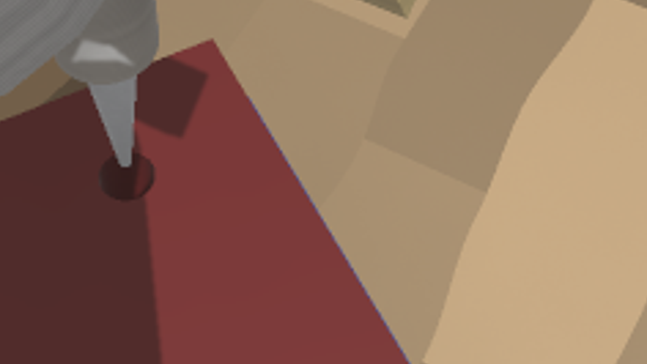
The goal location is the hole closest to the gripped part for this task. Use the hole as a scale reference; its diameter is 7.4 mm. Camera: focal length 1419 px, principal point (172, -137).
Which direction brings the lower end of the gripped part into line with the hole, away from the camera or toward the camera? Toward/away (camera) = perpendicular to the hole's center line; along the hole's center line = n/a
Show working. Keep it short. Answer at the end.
Bottom at (125, 162), hole at (126, 176)
Gap along the axis ≈ 10.3 mm
Pushed straight in, it lands at (132, 209)
Its miss has a component of 33.6 px toward the camera
Scale that way ≈ 6.73 px/mm
Offset = 33.6 / 6.73 = 5.0 mm
Answer: Away
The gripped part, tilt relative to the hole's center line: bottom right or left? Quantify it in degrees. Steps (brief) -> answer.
Bottom at (125, 162)
20 mm back along its center line: (109, 60)
If it were straight, that would be at (110, 60)
The difference has a component of 1.0 px left
At about 9.03 px/mm, that's 1.0 / 9.03 = 0.1 mm
Its top leans asin(0.1 / 20) = 0° that way
Answer: 0°
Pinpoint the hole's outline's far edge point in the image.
(123, 152)
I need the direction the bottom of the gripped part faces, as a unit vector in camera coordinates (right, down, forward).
[0.07, 0.71, 0.70]
